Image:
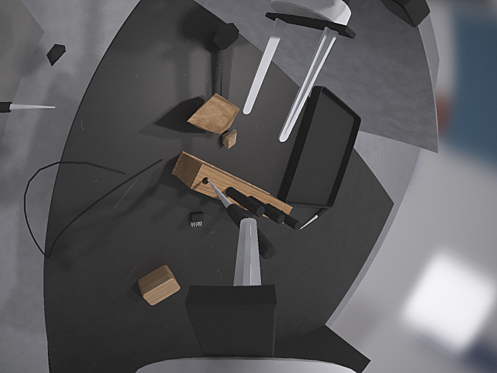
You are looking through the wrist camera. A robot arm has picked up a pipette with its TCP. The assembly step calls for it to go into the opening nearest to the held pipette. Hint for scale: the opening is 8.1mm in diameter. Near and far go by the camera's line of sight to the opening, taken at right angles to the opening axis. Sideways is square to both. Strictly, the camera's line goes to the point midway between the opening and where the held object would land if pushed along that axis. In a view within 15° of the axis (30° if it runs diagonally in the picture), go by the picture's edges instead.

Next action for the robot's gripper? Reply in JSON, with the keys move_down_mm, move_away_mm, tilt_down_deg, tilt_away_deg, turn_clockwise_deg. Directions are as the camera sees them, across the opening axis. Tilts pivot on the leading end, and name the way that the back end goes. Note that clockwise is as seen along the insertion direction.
{"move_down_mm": 2.3, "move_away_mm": 1.8, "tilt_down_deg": -9, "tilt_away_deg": -2, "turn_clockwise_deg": 0}
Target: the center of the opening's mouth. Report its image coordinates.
(205, 180)
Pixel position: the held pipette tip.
(207, 179)
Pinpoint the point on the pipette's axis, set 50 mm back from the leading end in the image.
(229, 205)
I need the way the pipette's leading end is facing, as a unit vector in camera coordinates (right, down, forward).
[-0.50, -0.48, 0.72]
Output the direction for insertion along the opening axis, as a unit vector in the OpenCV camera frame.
[-0.57, -0.35, 0.74]
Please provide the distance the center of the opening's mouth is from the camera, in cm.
24.1 cm
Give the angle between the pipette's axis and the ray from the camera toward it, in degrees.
34.9 degrees
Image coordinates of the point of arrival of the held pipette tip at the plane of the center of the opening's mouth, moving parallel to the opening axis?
(205, 178)
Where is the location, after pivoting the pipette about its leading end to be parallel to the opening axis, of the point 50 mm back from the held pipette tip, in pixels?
(233, 197)
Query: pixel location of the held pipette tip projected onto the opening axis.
(207, 182)
